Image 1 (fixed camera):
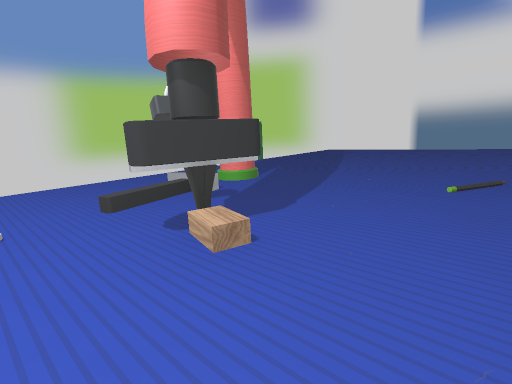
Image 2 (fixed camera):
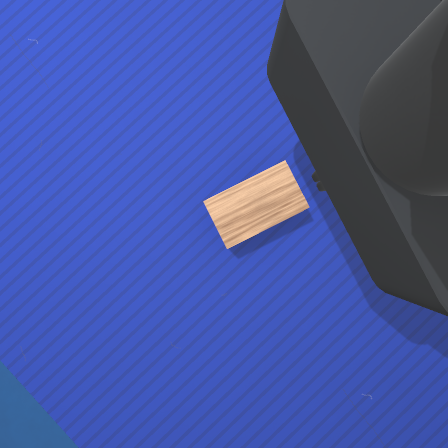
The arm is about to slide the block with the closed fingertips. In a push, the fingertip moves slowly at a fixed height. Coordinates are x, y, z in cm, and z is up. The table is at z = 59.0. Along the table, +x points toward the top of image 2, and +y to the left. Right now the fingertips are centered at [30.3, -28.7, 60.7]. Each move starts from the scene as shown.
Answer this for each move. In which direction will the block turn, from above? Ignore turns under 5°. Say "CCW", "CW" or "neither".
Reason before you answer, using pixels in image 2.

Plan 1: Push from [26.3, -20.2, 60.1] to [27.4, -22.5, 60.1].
Center of mass: [254, 206]
Path: [195, 240] to [228, 224]
Looking along the push, its line passes 0.3 cm right of the center of mass.
That leaves almost no lever to turn it.
Answer: neither

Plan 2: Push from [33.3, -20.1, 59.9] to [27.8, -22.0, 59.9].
Center of mass: [254, 206]
Path: [194, 140] to [221, 218]
Looking along the push, its line passes 2.4 cm right of the center of mass.
Pushing on the right turns it counterclockwise.
Answer: CCW

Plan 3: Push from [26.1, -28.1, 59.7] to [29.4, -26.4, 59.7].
Center of mass: [254, 206]
Path: [309, 242] to [284, 195]
Looking along the push, its line passes 2.3 cm right of the center of mass.
Pushing on the right turns it counterclockwise.
Answer: CCW
